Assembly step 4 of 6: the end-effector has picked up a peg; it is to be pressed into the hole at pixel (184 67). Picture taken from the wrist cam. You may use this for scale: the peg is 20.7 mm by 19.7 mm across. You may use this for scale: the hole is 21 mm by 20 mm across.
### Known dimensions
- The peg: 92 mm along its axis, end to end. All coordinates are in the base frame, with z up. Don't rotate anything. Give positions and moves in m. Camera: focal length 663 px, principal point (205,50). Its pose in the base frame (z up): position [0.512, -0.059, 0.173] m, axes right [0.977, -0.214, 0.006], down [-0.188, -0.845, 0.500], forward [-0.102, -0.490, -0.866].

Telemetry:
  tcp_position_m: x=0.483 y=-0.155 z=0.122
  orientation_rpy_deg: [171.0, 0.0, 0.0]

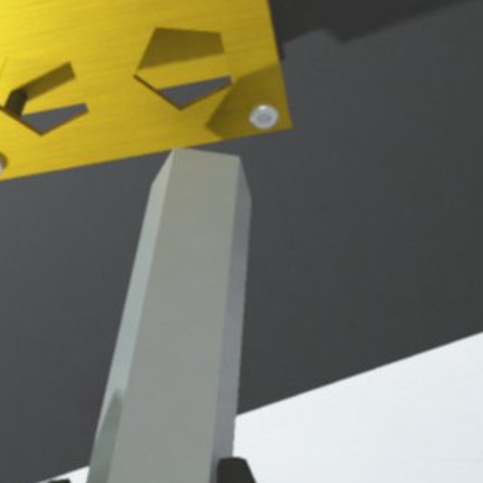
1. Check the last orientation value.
[171.0, 0.0, 0.0]
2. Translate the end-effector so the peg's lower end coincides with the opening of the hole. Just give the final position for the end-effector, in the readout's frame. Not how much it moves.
x=0.483 y=-0.136 z=0.109
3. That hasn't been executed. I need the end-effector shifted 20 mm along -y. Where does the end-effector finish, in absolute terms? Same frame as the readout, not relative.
x=0.483 y=-0.175 z=0.122
